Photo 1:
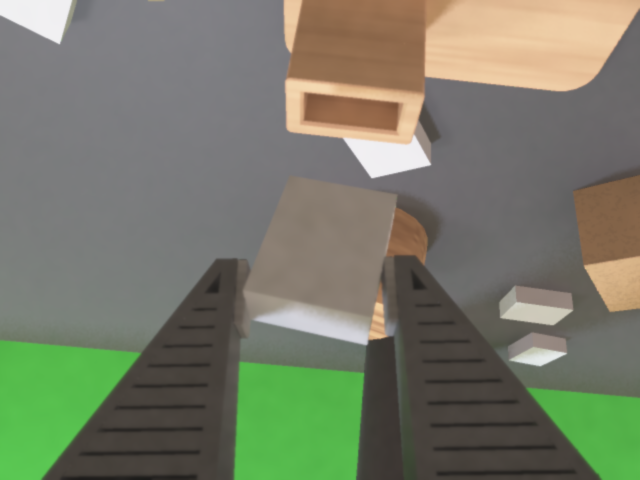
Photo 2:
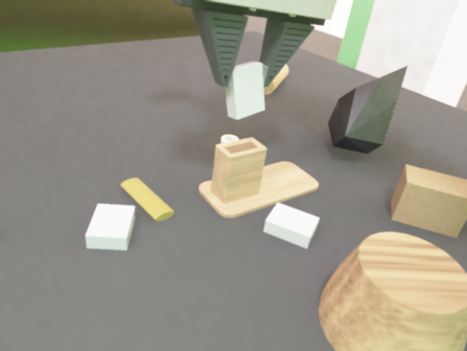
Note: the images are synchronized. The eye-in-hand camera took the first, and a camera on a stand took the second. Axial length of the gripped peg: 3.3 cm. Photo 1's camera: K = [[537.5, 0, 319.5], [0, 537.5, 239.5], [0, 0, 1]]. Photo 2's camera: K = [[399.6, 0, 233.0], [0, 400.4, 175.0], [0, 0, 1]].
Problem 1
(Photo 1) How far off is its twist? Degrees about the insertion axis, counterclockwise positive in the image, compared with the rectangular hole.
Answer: +3

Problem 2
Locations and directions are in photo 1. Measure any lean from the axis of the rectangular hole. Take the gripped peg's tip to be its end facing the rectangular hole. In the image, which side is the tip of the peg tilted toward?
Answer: Right

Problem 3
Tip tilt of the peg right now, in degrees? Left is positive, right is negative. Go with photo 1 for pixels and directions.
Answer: -8°

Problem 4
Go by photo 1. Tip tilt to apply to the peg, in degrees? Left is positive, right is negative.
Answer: +8°

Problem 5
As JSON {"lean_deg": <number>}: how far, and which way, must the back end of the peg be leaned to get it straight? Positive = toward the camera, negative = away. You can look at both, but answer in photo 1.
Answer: {"lean_deg": -10}

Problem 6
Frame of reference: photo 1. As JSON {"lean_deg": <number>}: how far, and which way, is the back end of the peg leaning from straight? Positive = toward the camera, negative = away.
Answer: {"lean_deg": 10}
